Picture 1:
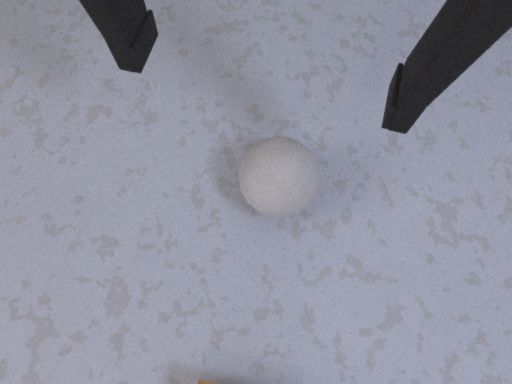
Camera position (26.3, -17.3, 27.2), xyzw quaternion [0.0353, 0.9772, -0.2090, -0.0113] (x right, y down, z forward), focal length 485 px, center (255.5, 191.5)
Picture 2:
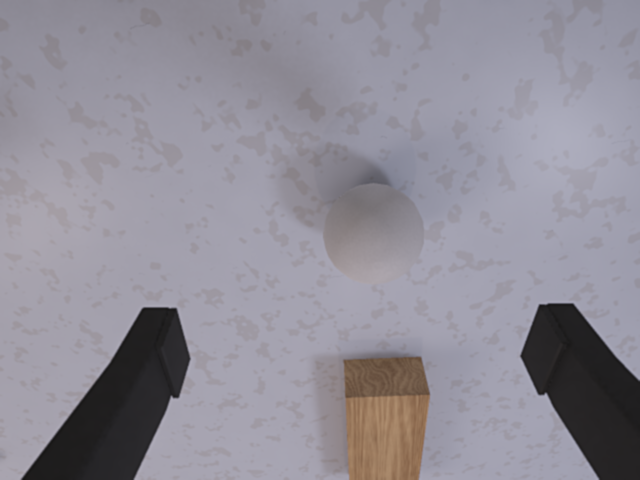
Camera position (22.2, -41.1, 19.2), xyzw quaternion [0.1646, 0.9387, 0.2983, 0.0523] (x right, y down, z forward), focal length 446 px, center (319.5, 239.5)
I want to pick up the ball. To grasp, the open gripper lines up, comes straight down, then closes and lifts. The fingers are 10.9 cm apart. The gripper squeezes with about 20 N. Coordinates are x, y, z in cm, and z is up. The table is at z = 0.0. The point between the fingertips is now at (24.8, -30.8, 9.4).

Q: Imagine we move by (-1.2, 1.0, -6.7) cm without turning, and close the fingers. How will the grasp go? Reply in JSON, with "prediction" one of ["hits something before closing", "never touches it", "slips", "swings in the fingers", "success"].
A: {"prediction": "success"}

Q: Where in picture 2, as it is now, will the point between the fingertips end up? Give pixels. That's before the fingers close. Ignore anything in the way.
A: (379, 228)

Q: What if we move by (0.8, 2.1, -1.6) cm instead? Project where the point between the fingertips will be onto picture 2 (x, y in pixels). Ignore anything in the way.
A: (348, 342)

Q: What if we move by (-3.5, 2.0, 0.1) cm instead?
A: (478, 349)

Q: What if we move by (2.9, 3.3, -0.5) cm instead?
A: (308, 397)

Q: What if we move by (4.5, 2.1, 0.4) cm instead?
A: (253, 410)

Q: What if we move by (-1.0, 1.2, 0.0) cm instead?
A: (397, 348)

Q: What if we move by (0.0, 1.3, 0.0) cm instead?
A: (367, 358)

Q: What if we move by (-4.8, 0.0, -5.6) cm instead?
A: (462, 198)

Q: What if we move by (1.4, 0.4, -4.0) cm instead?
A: (318, 273)
